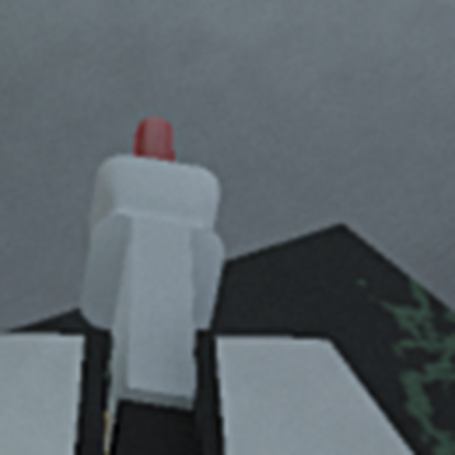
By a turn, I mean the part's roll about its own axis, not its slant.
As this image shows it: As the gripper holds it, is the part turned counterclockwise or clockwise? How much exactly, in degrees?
9 degrees clockwise
